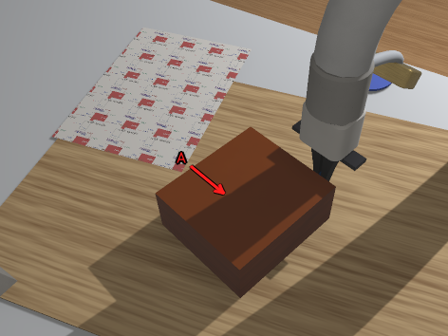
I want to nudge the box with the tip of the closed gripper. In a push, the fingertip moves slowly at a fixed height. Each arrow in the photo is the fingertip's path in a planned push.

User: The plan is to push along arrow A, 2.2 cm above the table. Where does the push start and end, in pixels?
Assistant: From (191, 166) to (223, 192)

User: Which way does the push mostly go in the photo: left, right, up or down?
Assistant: right

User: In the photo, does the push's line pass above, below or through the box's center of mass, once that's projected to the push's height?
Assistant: Through it

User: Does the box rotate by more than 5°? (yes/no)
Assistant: no
